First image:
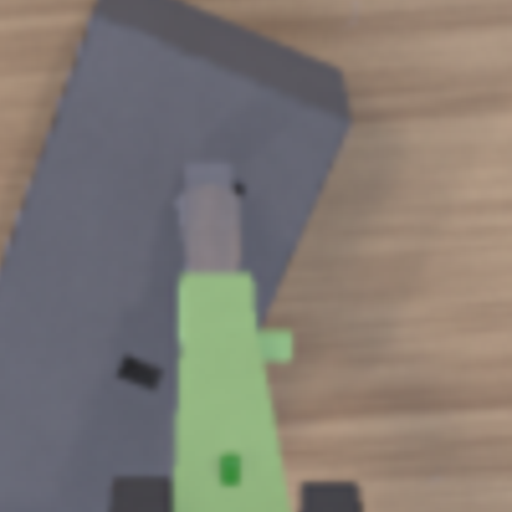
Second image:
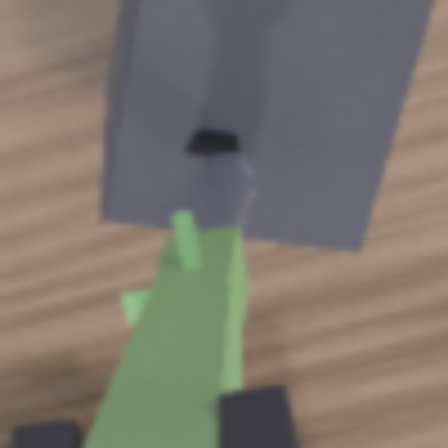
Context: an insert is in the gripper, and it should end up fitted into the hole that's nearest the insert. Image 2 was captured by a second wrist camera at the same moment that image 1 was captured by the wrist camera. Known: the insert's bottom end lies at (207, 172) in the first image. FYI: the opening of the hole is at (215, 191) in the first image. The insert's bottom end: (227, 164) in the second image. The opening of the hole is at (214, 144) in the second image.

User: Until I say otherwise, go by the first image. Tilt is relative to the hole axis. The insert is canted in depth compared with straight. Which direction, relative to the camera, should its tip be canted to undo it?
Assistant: Away from the camera
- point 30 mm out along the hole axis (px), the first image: (212, 281)
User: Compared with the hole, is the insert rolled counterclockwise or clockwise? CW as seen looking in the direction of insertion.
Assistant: counterclockwise
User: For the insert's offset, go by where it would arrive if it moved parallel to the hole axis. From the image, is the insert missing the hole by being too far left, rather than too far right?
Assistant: Yes
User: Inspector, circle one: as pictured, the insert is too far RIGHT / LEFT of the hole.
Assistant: Left
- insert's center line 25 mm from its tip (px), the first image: (215, 307)
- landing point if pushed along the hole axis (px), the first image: (207, 170)
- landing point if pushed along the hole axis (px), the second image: (226, 159)
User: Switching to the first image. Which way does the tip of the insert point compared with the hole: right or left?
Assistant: Left
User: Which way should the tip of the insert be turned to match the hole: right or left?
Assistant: Right
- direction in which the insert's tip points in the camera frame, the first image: [-0.04, -0.72, 0.69]
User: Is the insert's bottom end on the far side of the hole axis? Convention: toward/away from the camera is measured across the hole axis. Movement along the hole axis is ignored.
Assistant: no
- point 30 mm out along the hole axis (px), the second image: (220, 336)
